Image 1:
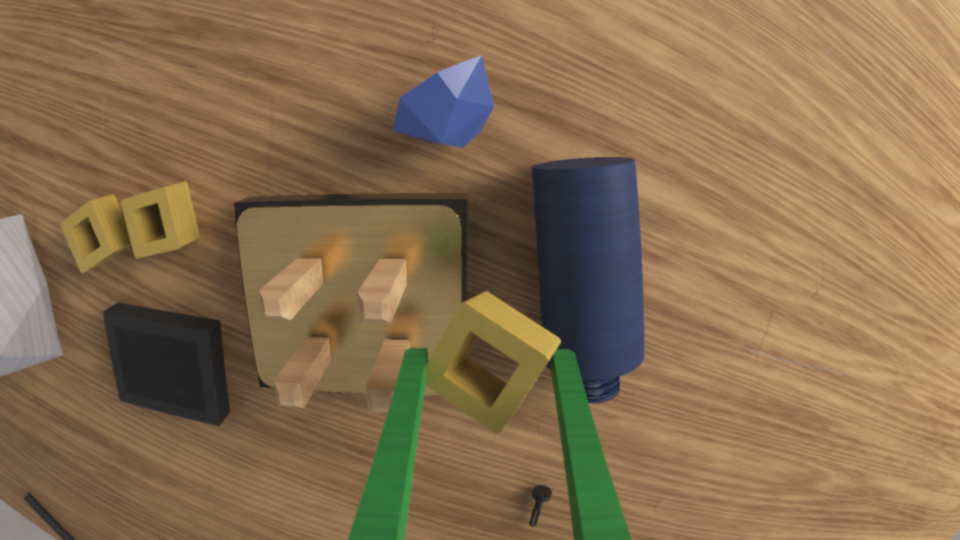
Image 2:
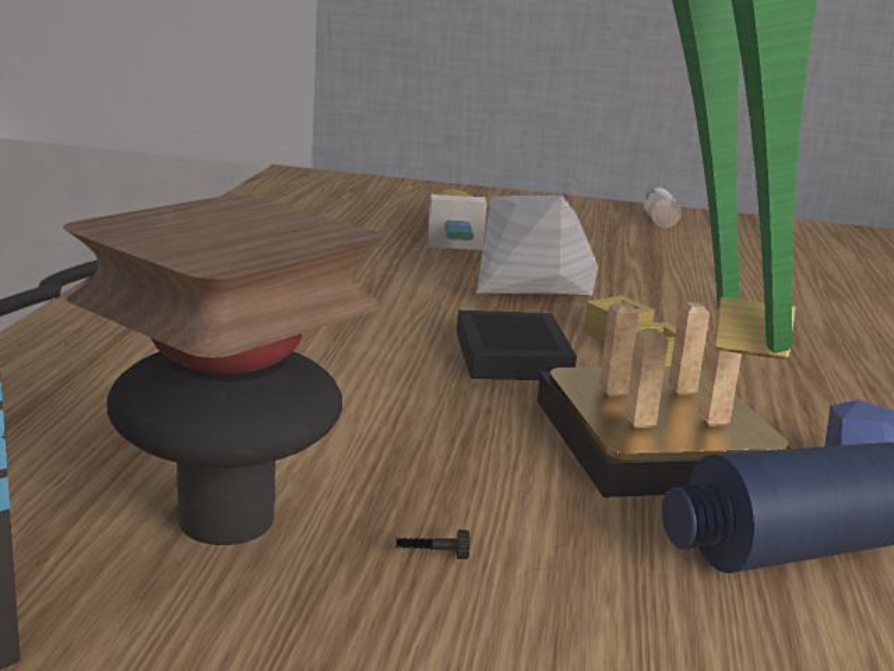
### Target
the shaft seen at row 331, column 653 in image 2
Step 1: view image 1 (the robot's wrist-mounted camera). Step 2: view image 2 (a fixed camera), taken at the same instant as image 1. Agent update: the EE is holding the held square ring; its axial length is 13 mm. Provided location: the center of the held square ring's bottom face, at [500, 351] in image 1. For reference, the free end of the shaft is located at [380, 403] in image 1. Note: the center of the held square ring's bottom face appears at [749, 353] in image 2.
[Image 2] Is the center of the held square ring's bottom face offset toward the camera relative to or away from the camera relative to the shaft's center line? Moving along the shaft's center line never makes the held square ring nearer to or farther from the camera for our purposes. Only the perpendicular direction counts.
Toward
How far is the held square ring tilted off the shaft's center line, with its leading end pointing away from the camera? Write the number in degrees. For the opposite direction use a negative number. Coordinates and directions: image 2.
-22
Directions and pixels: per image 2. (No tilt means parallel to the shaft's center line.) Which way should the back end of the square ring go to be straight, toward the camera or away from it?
Toward the camera, by 22°.
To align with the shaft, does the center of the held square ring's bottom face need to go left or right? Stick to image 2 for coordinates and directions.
Left
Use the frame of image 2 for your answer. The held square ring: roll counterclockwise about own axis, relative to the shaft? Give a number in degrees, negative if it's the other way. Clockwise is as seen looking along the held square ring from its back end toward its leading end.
-28
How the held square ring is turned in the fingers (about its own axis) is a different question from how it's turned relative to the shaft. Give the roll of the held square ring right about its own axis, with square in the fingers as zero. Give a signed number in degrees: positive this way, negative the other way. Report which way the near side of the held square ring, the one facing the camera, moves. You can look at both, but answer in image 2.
-29
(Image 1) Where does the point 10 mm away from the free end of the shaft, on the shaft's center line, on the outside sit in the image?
[373, 427]
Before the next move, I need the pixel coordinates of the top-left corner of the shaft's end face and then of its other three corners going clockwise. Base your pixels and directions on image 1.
[371, 396], [388, 396], [389, 411], [373, 410]
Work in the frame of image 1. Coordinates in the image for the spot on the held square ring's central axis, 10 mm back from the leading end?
[486, 365]
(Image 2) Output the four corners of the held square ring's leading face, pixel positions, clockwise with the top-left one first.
[713, 347], [789, 357], [784, 359], [712, 349]
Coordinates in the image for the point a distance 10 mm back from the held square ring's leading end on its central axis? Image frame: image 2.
[754, 317]
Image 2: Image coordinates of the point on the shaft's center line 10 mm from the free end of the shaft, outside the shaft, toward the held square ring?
[657, 298]
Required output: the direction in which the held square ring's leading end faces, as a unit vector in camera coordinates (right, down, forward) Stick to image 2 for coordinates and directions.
[-0.15, 0.99, -0.03]
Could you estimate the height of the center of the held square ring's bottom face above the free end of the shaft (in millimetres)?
3.7 mm
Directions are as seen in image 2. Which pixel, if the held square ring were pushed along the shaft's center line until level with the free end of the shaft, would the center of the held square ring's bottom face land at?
[747, 366]
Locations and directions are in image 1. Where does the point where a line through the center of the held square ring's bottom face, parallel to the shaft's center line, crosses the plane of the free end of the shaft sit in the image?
[500, 343]
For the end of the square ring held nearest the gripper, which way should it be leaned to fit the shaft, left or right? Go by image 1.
right
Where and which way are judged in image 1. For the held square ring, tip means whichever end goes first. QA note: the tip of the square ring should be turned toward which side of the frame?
Left
